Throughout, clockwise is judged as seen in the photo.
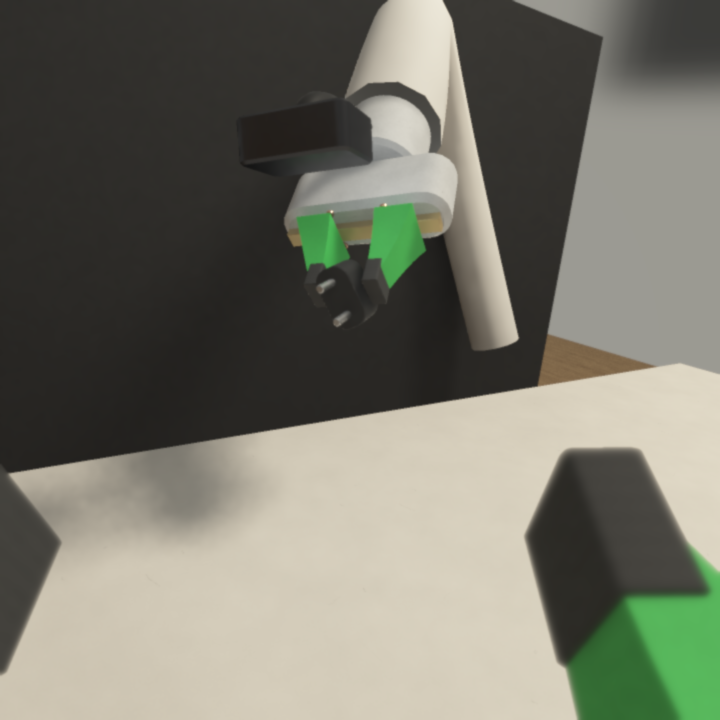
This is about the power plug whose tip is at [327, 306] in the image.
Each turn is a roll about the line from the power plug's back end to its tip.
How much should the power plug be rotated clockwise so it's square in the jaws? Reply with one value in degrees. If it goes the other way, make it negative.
20
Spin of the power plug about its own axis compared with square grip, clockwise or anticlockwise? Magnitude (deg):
anticlockwise, 20°
